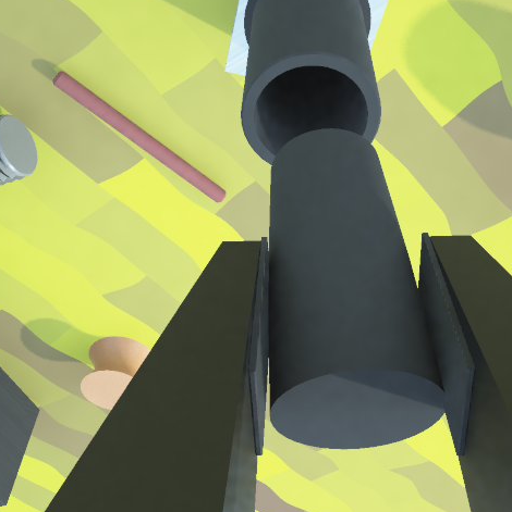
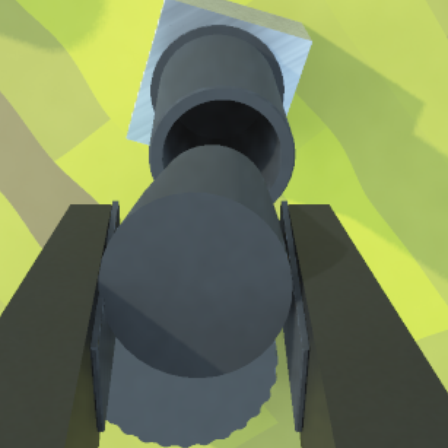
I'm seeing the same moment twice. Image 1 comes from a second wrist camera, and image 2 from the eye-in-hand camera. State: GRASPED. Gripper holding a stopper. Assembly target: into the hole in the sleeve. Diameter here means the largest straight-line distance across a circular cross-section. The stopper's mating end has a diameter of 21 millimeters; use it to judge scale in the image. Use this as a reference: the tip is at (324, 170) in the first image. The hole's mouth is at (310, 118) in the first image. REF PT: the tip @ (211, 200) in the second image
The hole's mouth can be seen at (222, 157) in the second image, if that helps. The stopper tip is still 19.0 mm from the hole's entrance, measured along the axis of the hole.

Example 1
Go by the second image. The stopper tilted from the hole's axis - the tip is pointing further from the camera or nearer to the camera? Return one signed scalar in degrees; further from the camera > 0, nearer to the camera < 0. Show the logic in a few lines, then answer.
If it were straight, the stopper would be seen about 22° from end-on
It's seen about 13° from end-on
Its back end leans 22 - 13 = 9° nearer to the camera, so its tip points further from the camera
So: 9
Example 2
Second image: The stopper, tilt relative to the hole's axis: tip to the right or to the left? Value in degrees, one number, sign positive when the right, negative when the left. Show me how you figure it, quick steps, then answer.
Tip at (211, 200)
30 mm back along its center line: (201, 251)
If it were straight, that would be at (214, 286)
The difference has a component of 11.0 px to the left
At about 7.64 px/mm, that's 11.0 / 7.64 = 1.4 mm
Its back end leans asin(1.4 / 30) = 3° that way, so its tip points to the right
So: 3
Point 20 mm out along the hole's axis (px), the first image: (312, 178)
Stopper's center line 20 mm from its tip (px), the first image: (337, 262)
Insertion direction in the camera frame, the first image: [0.05, -0.65, 0.76]
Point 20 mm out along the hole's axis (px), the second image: (224, 198)
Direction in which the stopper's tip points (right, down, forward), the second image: [0.06, -0.19, 0.98]
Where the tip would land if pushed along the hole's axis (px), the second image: (210, 161)
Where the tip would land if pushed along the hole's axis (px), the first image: (321, 114)
